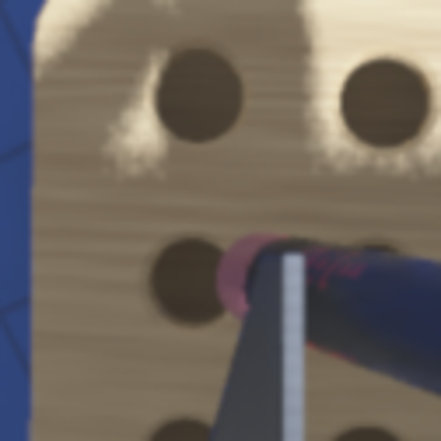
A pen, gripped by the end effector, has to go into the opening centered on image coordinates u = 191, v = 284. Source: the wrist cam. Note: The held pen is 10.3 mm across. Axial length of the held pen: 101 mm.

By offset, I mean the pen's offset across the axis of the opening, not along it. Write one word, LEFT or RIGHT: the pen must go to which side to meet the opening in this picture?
LEFT
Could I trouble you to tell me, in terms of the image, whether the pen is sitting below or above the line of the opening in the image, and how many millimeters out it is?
Above, 2 mm
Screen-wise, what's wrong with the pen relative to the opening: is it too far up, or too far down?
It's too far up on the screen.
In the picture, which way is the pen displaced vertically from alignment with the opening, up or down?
Up
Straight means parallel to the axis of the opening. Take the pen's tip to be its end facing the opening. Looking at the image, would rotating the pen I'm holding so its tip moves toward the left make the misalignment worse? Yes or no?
Yes
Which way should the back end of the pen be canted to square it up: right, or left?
It should be canted left.
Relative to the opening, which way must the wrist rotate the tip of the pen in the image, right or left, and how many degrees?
Right, 21 degrees
